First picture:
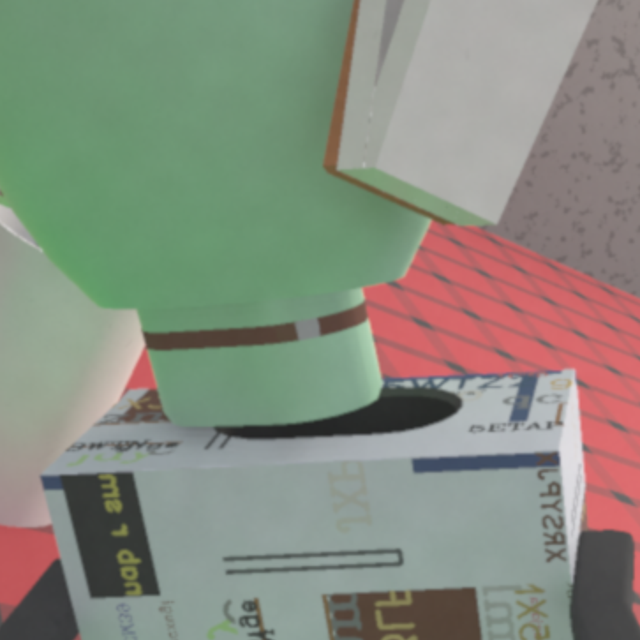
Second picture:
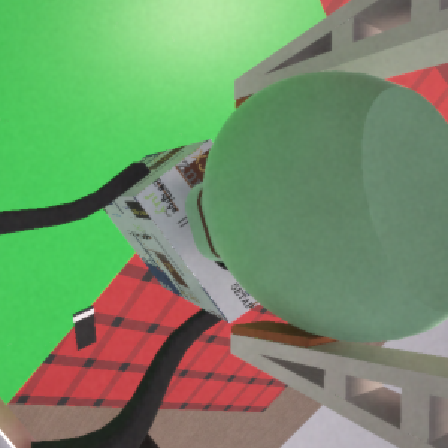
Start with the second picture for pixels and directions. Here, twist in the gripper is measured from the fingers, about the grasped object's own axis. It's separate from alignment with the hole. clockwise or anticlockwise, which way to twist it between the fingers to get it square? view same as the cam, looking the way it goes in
clockwise
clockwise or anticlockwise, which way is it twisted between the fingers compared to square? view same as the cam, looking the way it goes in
anticlockwise
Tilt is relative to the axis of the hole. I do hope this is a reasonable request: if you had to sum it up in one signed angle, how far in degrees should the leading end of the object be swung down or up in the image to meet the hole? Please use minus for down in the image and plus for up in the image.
+7°
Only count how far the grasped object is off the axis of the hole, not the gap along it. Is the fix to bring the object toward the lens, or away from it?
Away from the lens, 5.9 mm.
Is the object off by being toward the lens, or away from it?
Toward the lens, 5.9 mm.
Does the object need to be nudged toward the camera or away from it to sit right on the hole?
Away from it
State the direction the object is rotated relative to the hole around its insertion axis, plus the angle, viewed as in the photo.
clockwise, 22°
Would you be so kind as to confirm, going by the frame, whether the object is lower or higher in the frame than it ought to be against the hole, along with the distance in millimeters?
Higher, 2.6 mm
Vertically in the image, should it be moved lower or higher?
Lower
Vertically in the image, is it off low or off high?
High
